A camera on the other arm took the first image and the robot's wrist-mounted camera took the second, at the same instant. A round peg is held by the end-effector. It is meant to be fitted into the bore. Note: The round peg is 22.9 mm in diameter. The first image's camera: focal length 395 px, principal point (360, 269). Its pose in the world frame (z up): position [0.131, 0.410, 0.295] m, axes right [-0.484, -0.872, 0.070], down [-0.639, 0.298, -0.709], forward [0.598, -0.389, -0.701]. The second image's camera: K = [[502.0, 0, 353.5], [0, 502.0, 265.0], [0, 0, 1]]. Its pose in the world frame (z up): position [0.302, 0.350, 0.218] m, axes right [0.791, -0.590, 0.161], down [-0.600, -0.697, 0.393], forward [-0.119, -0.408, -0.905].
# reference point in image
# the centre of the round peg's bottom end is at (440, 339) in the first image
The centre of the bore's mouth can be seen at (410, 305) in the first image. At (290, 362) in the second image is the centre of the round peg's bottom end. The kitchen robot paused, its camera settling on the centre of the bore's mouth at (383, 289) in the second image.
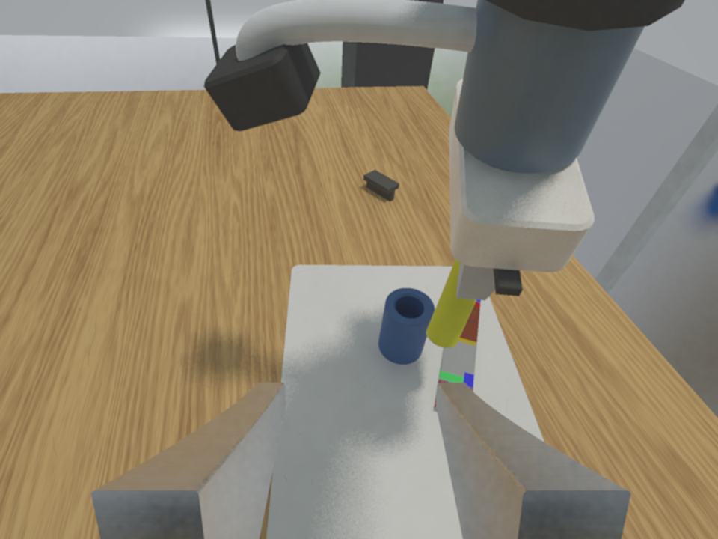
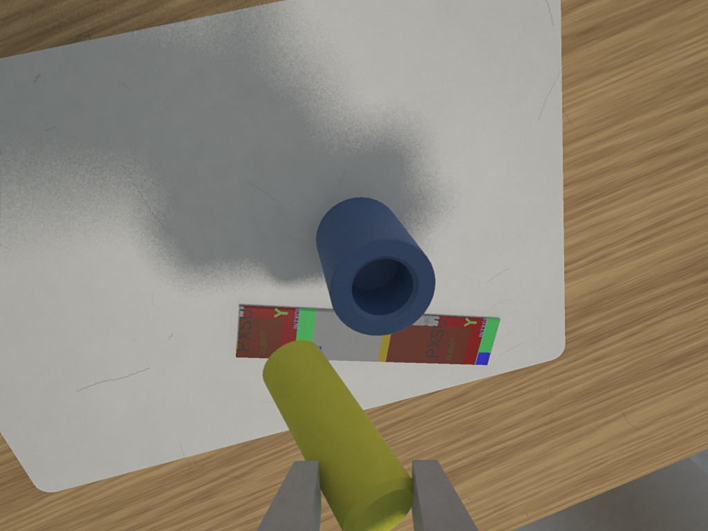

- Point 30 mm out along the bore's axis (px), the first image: (416, 279)
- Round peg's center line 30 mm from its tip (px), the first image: (455, 304)
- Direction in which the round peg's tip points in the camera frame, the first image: [-0.25, 0.87, 0.43]
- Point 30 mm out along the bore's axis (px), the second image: (404, 330)
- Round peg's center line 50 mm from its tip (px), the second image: (356, 470)
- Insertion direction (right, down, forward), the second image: [-0.16, -0.39, 0.91]
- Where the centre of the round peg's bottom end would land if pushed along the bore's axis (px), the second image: (289, 348)
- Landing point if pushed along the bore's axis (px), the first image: (437, 347)
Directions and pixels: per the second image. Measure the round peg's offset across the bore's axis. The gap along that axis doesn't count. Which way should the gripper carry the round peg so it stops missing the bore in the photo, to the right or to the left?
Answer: It should carry it to the right.
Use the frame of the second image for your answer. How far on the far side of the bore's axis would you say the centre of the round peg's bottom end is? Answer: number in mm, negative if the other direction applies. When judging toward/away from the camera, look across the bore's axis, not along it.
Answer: 14.1
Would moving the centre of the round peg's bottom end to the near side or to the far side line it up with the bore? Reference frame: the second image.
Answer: Near side
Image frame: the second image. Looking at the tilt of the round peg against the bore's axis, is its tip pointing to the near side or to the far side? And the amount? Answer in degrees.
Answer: Near side, 13°
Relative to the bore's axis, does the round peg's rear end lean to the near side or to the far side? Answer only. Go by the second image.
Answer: Far side
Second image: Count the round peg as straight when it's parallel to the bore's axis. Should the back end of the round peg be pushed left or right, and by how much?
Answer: Left, 17°
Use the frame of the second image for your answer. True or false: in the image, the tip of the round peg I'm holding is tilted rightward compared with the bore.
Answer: False
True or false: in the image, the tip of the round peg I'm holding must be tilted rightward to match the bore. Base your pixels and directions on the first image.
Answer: True
